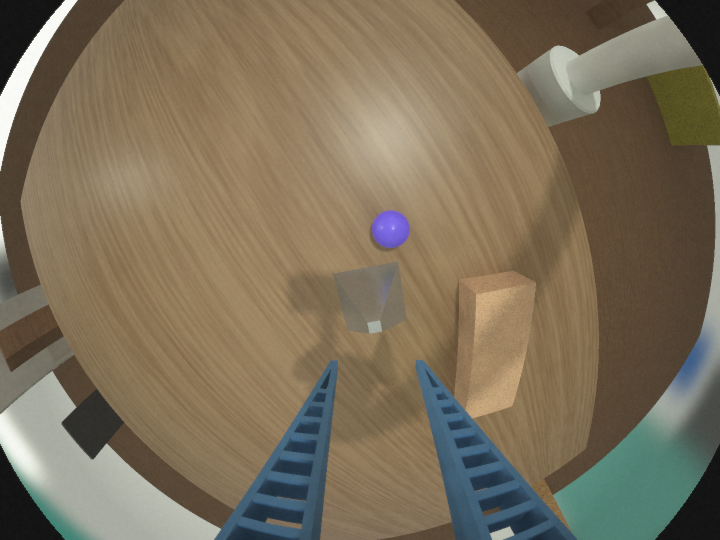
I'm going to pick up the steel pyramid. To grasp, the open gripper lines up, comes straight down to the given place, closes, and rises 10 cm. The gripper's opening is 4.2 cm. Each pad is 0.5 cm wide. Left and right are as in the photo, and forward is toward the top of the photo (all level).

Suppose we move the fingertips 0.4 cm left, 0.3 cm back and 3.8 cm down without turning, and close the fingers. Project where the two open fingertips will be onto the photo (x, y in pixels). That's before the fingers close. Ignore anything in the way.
(337, 333) and (398, 334)

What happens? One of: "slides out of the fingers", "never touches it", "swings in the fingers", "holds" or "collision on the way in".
never touches it

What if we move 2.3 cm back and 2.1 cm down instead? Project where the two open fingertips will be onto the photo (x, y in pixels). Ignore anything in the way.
(342, 372) and (406, 372)

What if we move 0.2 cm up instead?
(337, 365) and (416, 365)

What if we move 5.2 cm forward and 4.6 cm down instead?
(341, 250) and (407, 252)

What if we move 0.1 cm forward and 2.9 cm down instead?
(341, 335) and (407, 335)
